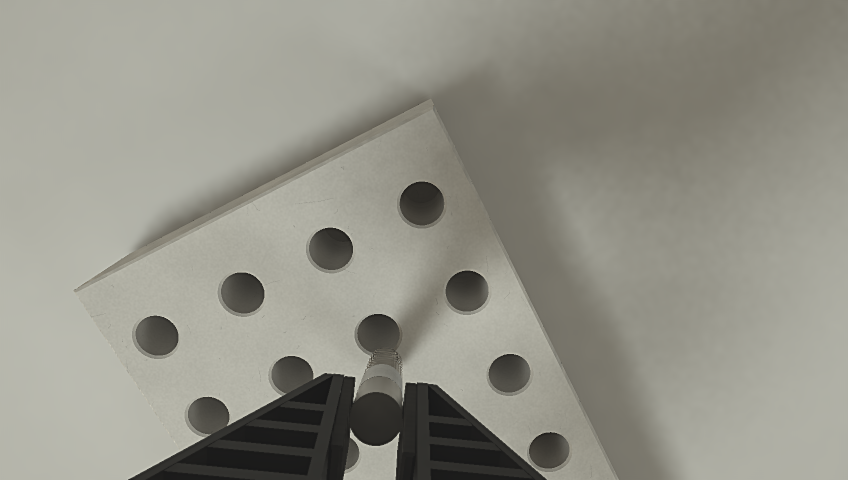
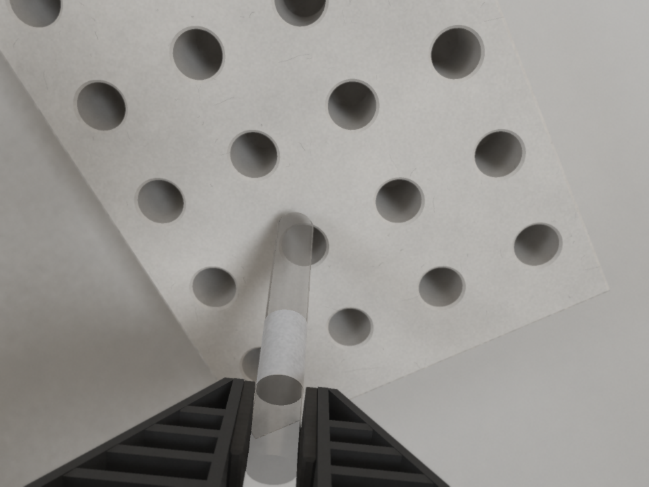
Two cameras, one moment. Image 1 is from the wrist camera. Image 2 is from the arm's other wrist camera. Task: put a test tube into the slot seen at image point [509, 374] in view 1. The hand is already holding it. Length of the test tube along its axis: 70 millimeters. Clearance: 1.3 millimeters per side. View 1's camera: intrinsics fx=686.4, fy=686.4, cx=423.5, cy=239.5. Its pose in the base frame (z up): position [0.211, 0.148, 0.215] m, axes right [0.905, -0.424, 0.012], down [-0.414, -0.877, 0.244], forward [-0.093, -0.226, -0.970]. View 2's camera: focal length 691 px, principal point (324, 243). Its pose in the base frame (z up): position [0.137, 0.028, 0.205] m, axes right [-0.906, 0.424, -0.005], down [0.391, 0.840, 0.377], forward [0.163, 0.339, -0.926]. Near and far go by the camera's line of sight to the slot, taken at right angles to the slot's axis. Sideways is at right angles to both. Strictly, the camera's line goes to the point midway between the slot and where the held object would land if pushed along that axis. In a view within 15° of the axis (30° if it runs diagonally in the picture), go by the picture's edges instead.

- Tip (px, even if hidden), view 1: (385, 363)
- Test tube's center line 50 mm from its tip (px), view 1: (379, 397)
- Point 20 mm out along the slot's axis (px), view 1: (520, 408)
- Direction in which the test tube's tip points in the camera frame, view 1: [-0.03, 0.05, 1.00]
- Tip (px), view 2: (295, 225)
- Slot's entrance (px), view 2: (160, 202)
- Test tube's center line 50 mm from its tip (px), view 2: (280, 379)
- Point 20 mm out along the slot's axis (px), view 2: (140, 230)
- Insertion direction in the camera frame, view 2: [0.00, -0.38, 0.93]
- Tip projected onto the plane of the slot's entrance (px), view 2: (295, 220)
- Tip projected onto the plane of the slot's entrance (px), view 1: (385, 358)
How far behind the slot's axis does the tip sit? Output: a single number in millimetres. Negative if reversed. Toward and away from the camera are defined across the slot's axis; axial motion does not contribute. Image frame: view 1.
-9
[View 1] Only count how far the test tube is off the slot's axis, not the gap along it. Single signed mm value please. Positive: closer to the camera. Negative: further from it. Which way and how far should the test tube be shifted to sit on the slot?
-9
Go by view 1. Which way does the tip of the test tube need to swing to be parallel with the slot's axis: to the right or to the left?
Right
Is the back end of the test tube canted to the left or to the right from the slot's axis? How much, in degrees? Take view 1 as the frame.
Right, 3°
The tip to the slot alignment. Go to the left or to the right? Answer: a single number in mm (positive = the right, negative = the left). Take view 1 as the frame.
+34
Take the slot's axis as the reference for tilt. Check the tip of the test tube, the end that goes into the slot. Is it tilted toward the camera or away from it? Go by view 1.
Away from it
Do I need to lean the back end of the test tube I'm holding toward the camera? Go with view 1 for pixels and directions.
No.
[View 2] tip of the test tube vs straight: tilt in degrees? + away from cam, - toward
-16°
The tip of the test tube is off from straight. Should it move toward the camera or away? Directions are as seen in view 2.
away
